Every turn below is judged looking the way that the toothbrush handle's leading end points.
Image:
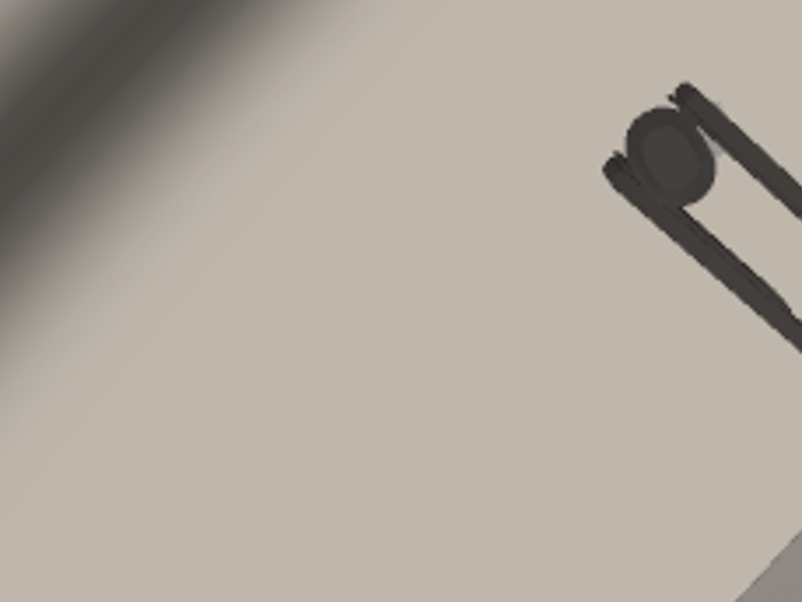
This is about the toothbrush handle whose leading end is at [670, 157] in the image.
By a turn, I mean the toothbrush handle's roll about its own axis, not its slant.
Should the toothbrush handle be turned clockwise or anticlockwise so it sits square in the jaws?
clockwise
